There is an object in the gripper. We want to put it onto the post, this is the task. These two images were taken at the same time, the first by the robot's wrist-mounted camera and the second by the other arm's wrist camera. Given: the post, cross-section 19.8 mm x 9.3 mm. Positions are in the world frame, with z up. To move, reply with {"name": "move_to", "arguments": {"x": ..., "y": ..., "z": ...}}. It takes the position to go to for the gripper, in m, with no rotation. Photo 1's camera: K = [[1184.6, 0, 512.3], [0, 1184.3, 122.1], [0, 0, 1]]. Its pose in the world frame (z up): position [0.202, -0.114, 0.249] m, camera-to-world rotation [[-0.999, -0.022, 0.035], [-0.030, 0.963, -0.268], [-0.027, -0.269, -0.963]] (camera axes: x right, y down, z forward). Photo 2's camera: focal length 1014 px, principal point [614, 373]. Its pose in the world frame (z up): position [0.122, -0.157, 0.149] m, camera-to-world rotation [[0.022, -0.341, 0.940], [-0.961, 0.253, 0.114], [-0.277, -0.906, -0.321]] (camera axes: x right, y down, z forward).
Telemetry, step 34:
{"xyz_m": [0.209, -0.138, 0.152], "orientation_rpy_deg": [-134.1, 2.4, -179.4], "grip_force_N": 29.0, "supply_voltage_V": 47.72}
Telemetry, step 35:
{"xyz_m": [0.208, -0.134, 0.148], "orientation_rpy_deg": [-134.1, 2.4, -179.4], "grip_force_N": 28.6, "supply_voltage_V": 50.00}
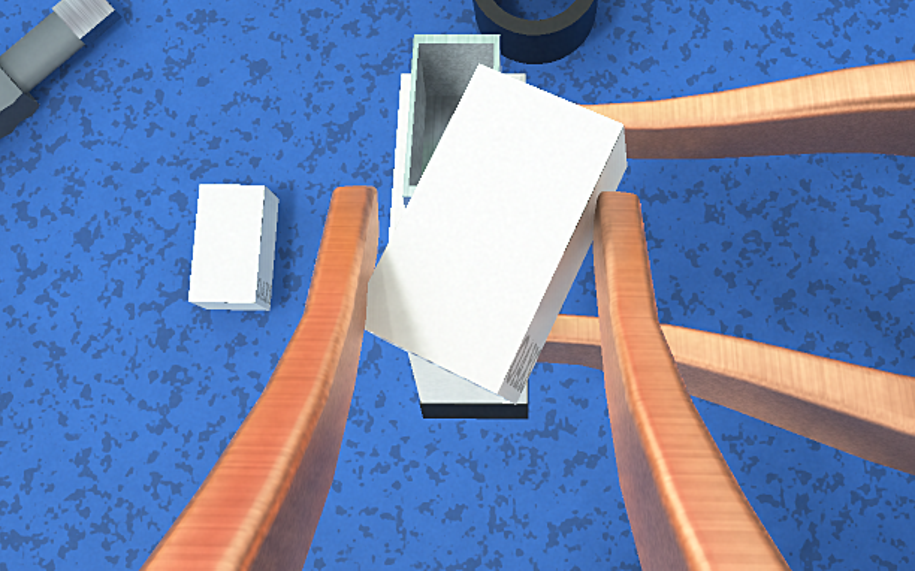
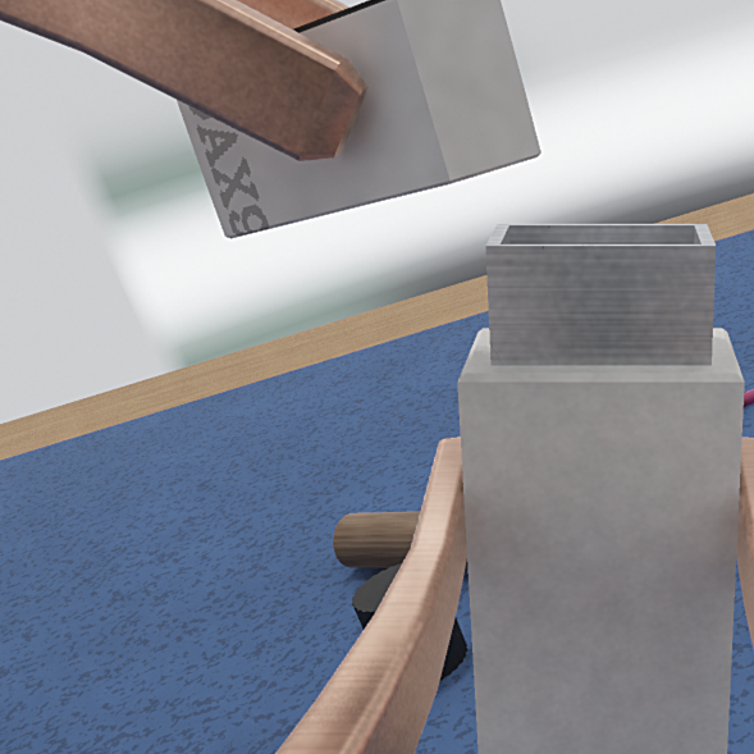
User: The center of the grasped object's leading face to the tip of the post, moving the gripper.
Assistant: {"name": "move_to", "arguments": {"x": 0.214, "y": -0.150, "z": 0.139}}
